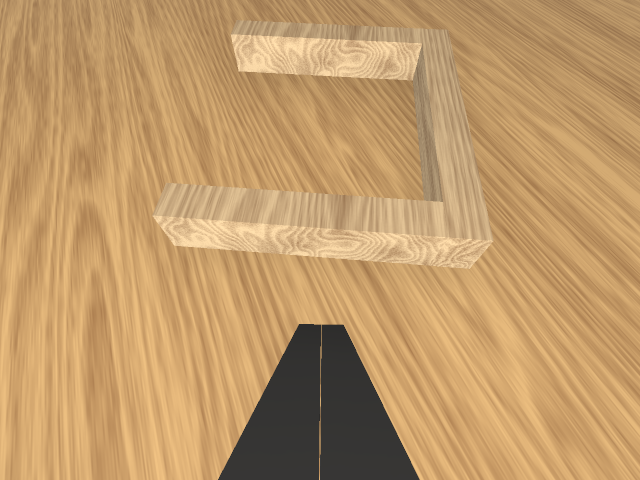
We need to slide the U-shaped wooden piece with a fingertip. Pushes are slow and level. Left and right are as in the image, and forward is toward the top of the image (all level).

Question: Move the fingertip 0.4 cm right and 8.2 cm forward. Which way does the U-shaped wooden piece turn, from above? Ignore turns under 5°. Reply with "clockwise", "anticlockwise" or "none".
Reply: clockwise
